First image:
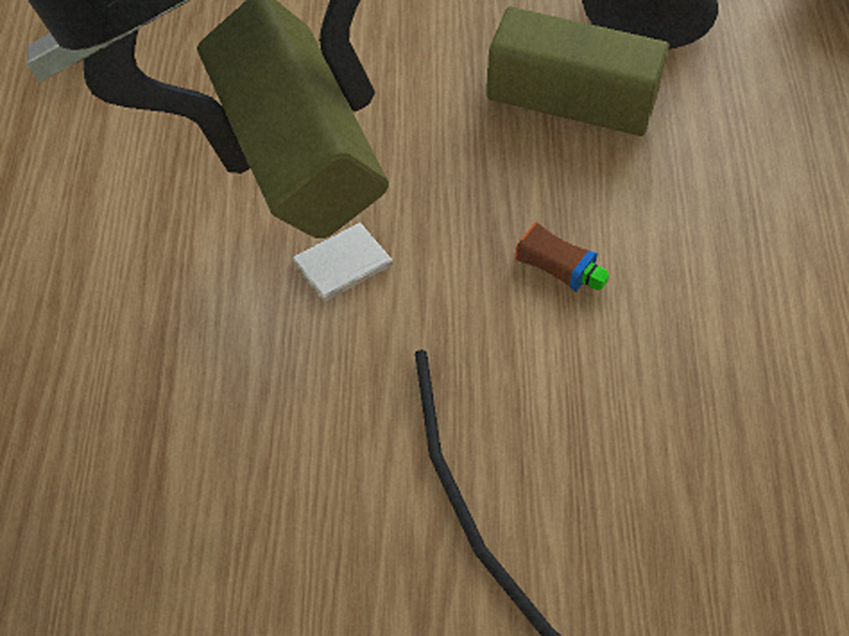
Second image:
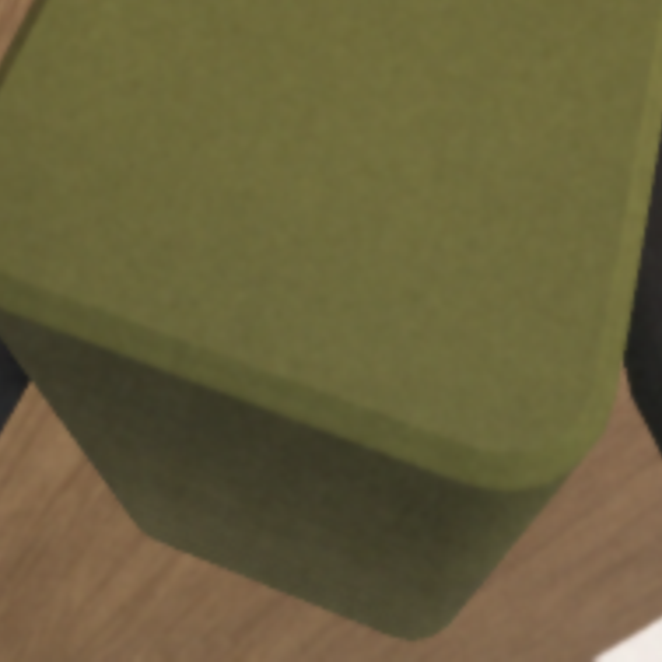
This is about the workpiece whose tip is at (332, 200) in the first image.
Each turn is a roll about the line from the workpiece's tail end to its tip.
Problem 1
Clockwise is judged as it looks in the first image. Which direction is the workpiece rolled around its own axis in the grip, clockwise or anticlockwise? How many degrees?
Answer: 17° anticlockwise

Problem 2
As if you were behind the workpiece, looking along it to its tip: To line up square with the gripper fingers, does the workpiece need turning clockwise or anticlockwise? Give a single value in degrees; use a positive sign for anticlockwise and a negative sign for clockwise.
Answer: 17

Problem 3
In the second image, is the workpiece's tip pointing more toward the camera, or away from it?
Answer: Away

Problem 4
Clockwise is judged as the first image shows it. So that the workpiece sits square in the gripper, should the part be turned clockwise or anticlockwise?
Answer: Clockwise

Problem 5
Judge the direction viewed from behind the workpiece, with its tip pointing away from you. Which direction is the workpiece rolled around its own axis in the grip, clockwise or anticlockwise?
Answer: Clockwise
